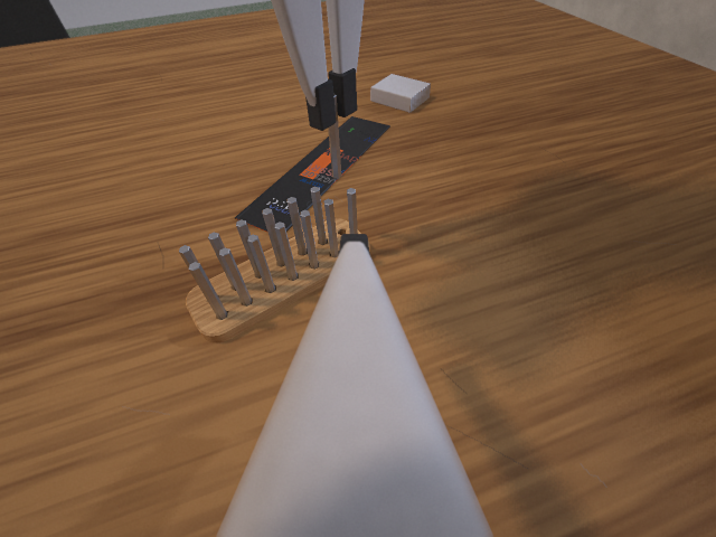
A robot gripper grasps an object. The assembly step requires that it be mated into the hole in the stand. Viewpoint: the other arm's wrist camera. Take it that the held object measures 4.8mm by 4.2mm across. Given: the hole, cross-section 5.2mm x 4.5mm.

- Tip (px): (337, 176)
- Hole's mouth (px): (341, 231)
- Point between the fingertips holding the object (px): (334, 118)
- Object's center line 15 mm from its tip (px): (335, 150)
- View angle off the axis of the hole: 47°
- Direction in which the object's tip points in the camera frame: [0.02, 0.60, 0.80]
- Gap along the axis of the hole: 34.5 mm
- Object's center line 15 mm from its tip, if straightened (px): (334, 149)
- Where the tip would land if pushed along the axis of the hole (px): (341, 227)
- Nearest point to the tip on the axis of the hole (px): (337, 180)
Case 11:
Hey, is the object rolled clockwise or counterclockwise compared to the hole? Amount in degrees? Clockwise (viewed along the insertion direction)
Unclear from this view: somewhere between 15° clockwise and 30° counterclockwise. I'd look again from closer, or from another side.
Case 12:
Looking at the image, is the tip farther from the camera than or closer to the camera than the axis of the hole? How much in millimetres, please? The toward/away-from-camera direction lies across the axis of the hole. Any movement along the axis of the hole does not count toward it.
3.4 mm farther
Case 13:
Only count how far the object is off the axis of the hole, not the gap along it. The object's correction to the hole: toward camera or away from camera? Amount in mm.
Toward camera, 3.4 mm.
